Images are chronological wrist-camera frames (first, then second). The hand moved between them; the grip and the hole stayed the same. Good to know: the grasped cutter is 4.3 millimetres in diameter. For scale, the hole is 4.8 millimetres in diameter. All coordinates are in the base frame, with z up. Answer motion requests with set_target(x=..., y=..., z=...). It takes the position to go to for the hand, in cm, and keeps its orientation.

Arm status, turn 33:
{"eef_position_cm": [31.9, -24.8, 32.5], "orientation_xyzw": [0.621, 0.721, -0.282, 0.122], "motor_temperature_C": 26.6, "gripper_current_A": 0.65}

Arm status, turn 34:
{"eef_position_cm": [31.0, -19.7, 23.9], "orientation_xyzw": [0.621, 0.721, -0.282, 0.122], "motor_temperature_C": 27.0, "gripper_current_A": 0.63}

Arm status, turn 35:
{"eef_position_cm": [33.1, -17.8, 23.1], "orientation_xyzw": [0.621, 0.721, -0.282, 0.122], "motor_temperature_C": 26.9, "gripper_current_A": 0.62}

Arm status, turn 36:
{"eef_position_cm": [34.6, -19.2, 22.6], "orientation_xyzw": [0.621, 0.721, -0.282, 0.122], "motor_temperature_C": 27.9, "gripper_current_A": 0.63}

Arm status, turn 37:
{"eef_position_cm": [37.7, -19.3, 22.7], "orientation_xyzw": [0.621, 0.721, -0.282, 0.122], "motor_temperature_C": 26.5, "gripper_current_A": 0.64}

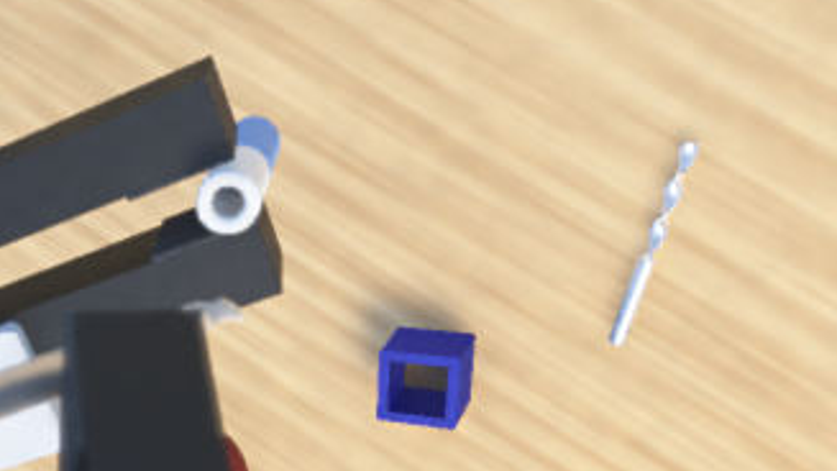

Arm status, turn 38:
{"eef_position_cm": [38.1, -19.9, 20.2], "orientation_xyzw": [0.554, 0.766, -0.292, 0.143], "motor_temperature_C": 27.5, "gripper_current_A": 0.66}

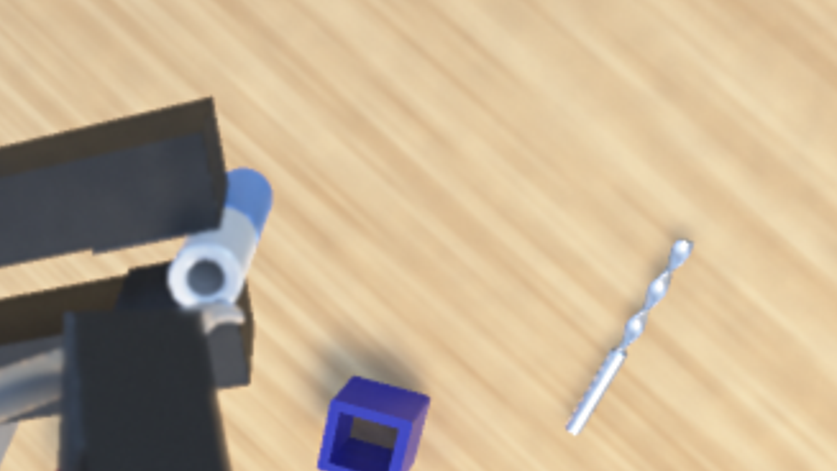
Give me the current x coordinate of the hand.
38.1
